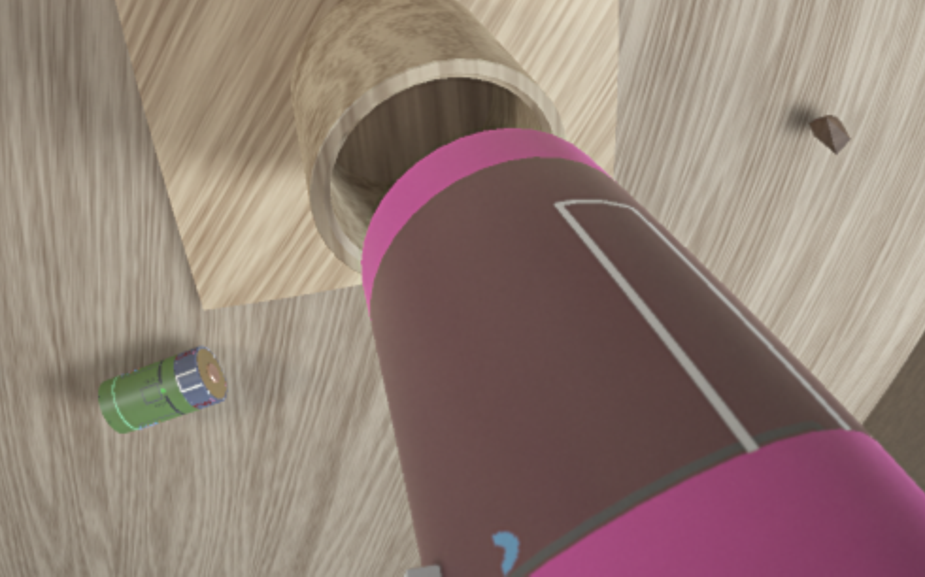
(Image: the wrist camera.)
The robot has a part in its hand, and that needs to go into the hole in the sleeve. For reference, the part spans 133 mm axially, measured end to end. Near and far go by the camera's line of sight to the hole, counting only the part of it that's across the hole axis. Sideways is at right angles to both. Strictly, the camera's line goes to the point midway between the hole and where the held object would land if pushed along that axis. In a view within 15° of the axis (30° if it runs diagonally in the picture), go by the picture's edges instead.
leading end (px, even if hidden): (491, 249)
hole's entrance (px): (444, 184)
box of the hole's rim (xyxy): [331, 80, 548, 271]
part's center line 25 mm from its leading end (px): (525, 310)
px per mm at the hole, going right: 3.8
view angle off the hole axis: 37°
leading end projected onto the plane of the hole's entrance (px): (450, 169)
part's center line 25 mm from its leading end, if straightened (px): (528, 323)

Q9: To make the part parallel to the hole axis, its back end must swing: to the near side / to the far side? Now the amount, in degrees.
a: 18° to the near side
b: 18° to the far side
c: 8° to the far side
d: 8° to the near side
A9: c

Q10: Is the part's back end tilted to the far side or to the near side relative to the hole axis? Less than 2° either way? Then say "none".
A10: near side

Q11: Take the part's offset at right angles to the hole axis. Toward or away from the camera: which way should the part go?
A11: Away from the camera

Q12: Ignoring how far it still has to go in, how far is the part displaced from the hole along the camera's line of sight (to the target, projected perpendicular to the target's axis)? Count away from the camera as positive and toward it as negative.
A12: -3.2 mm

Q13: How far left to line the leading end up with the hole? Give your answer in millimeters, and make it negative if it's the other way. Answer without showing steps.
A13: 3.3

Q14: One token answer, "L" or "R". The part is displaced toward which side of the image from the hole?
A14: R
